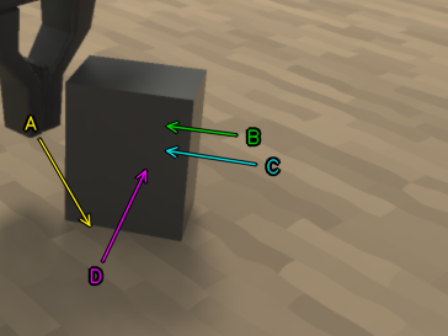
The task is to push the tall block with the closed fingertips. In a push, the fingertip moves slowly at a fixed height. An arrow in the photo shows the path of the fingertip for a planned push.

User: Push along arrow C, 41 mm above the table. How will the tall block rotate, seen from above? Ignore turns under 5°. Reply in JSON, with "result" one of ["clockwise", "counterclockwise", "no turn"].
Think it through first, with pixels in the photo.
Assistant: The push goes from (255, 164) to (166, 150).
In the photo, it goes mostly left.
The center of mass is at (134, 146). Projected to the push's height, it's at (135, 129).
The push's line passes below the center of mass.
Pushing left, below the center of mass, turns it clockwise.
Answer: {"result": "clockwise"}
